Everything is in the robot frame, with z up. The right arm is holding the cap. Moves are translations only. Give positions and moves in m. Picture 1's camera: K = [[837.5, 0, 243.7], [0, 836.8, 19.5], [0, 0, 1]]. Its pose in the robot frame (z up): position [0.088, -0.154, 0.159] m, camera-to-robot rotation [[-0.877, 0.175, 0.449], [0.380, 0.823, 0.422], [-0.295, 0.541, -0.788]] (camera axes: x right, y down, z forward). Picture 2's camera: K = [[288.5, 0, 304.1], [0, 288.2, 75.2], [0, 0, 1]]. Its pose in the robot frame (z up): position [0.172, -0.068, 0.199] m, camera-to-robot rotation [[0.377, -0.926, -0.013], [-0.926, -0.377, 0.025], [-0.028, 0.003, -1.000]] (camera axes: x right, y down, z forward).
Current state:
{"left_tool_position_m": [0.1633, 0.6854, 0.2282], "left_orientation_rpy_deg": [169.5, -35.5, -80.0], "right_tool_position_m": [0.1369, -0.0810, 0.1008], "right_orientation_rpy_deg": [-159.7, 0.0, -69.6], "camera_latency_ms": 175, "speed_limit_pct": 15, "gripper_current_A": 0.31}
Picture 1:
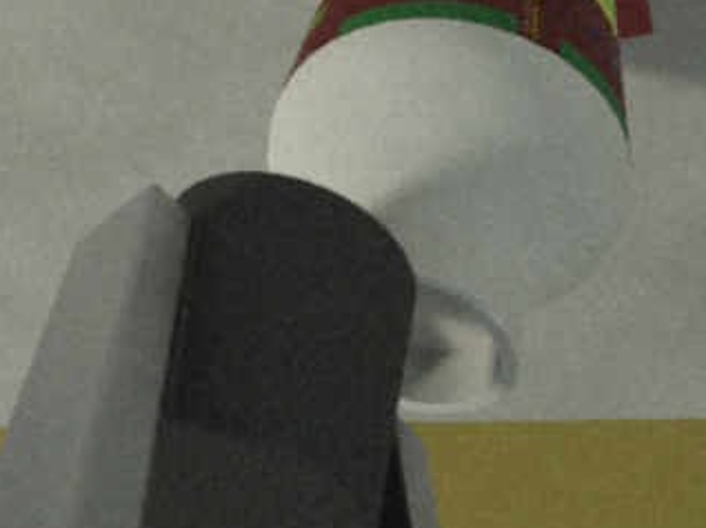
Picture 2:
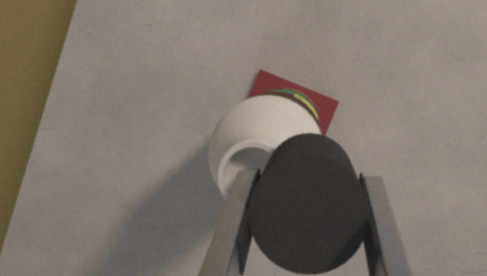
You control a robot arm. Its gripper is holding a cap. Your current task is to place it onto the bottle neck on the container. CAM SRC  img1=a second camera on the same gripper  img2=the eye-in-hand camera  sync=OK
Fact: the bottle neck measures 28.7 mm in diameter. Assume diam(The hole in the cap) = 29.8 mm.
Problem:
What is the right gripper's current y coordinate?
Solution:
-0.0810

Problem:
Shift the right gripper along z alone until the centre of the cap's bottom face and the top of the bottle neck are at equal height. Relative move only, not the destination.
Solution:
[0.0000, 0.0000, -0.0032]

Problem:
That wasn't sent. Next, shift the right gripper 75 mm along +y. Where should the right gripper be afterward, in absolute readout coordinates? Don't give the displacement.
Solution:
[0.1369, -0.0060, 0.1008]

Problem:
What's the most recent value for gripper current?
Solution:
0.31 A
